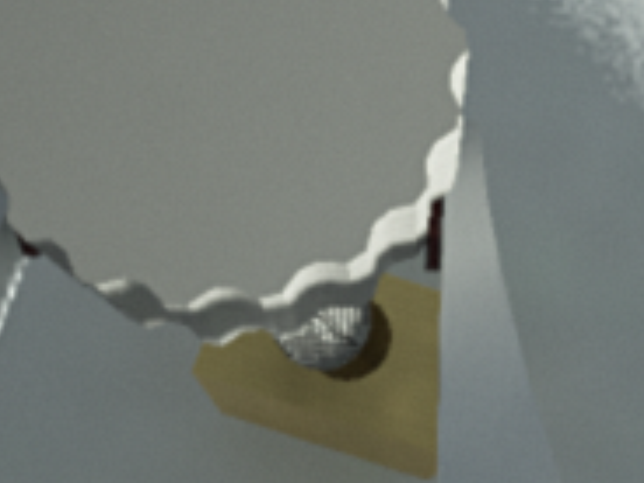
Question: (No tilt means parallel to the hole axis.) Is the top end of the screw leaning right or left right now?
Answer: Left
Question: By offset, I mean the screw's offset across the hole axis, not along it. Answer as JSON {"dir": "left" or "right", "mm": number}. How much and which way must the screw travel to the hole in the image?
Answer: {"dir": "right", "mm": 5.5}
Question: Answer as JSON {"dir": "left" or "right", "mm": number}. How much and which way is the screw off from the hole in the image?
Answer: {"dir": "left", "mm": 5.5}
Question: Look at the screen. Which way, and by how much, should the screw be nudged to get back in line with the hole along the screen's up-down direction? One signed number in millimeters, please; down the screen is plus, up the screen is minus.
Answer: -2.1 mm
